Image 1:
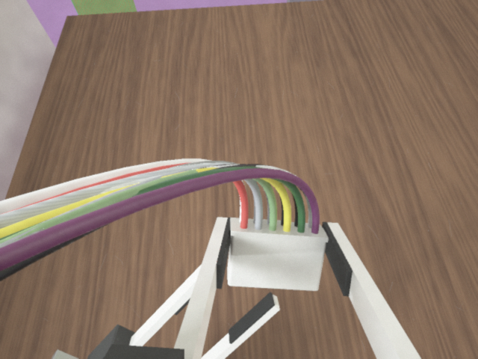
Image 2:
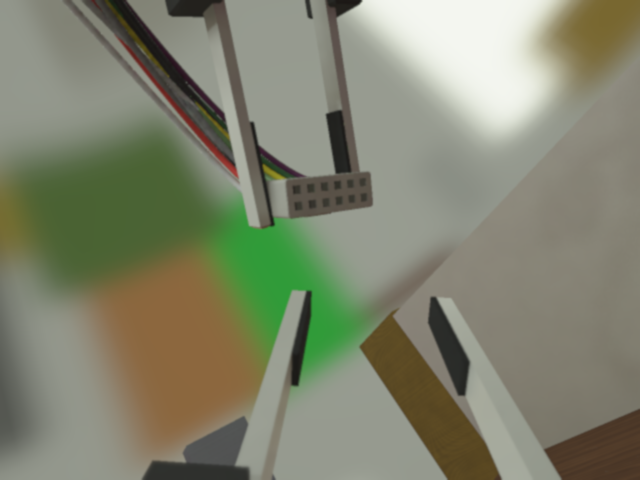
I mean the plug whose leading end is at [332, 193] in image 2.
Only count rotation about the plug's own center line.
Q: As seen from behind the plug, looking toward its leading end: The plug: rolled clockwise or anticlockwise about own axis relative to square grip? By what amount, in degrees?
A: Anticlockwise, 6.2 degrees
